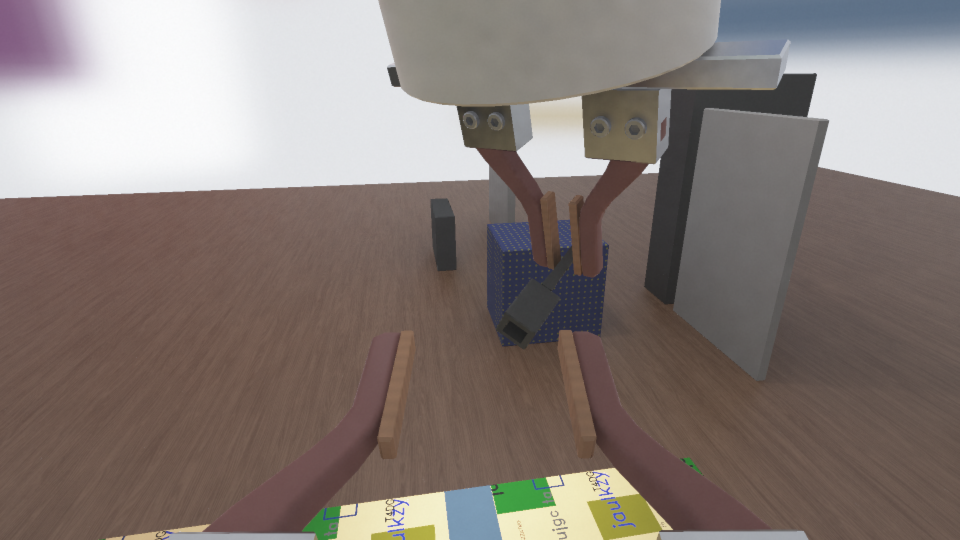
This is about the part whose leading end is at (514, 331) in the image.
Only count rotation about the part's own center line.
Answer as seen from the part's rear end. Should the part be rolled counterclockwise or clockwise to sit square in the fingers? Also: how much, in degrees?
Clockwise, 30°
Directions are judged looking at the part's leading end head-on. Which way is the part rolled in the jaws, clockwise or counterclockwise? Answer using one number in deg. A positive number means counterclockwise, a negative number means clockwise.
-30
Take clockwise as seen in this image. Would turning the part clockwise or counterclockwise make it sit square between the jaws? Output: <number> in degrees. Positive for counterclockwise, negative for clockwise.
30
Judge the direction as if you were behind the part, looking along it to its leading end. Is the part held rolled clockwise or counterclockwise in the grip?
Counterclockwise
